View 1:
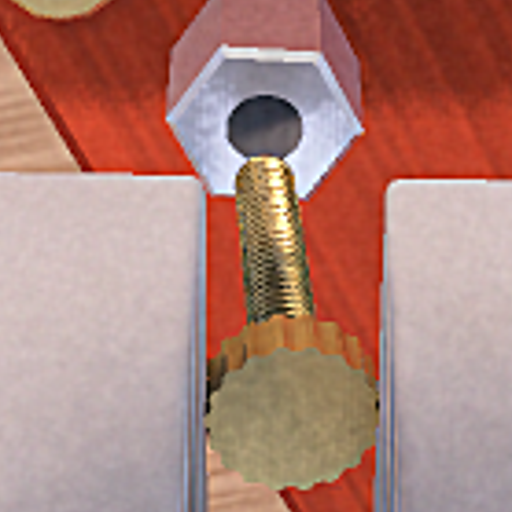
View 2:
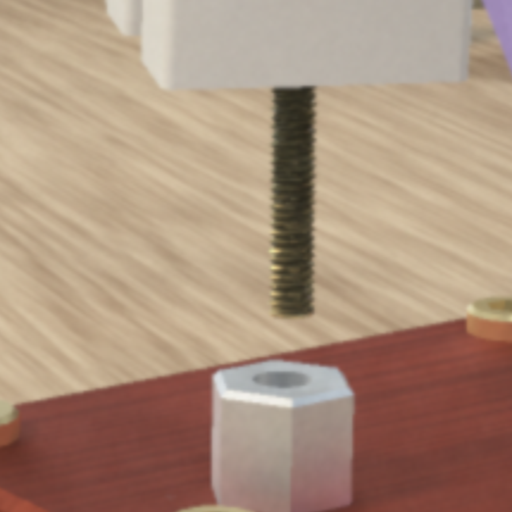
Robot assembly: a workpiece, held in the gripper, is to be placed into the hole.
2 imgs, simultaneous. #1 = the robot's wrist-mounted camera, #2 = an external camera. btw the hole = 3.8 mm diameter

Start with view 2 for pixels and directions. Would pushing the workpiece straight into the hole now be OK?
No. Swing the workpiece's tail end 3.5° towards the camera, pivoting on its tip. Then guide it straight in.
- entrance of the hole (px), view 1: (264, 129)
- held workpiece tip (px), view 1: (264, 180)
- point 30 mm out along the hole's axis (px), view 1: (263, 509)
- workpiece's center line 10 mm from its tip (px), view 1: (278, 295)
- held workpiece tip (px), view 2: (291, 314)
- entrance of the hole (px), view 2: (282, 379)
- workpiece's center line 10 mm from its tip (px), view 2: (293, 159)
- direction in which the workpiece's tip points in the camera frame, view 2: [0.01, 0.97, 0.24]
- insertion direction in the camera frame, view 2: [0.01, 0.95, 0.30]
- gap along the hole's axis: 4 mm
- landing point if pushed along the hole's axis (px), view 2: (290, 378)
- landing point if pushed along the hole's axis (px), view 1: (264, 137)
